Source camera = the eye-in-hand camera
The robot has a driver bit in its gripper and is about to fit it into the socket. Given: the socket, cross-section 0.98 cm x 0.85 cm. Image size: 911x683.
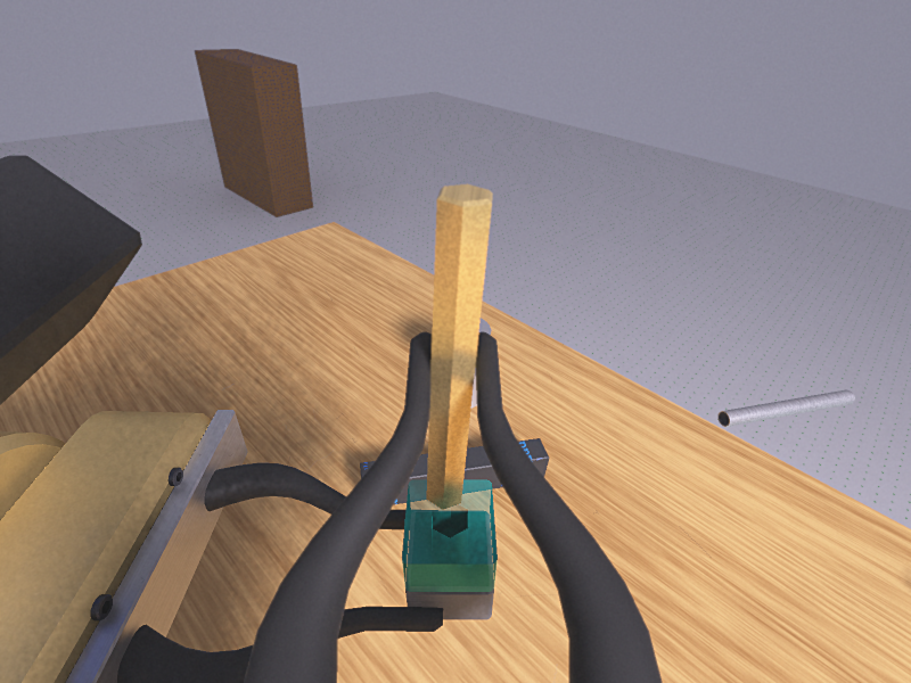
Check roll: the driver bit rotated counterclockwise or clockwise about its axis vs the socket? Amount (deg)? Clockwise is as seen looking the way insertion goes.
clockwise, 5 deg
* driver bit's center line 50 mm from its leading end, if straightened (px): (441, 309)
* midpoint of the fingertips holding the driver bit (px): (453, 339)

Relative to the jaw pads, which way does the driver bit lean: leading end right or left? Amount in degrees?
left, 3 deg
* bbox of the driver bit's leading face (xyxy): [429, 481, 460, 508]
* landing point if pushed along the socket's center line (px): (445, 512)
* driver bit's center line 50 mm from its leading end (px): (457, 307)

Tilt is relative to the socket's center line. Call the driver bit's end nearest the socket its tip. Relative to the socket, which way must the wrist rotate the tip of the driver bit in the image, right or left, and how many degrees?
Right, 3 degrees

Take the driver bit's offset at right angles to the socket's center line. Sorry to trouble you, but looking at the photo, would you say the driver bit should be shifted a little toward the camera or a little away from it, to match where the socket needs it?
toward
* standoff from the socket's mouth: 6.8 mm
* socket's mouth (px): (449, 518)
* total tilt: 3 deg
